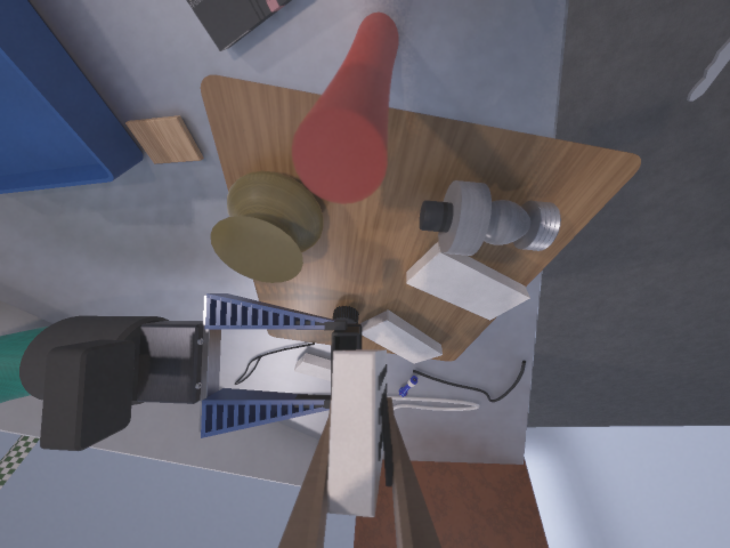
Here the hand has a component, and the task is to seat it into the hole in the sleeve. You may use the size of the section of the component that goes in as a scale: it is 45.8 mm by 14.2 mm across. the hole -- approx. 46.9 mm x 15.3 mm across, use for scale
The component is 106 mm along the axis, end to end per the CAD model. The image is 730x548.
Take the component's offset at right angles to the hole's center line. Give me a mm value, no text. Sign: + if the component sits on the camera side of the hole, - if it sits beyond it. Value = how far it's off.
-6.4

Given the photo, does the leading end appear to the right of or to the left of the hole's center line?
right

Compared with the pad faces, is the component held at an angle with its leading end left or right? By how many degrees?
6.6° right

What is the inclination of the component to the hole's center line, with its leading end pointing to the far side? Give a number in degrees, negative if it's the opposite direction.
+11.7

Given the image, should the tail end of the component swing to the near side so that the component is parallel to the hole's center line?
no

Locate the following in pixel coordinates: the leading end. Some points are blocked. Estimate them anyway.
(376, 384)

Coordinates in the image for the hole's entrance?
(345, 369)

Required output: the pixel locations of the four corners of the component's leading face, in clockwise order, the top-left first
(368, 351), (385, 351), (385, 419), (367, 418)

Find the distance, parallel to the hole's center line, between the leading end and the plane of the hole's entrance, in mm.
Unclear at this size: about 0 to 19 mm. A closer look would settle it.

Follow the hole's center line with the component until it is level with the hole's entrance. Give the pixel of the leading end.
(376, 380)
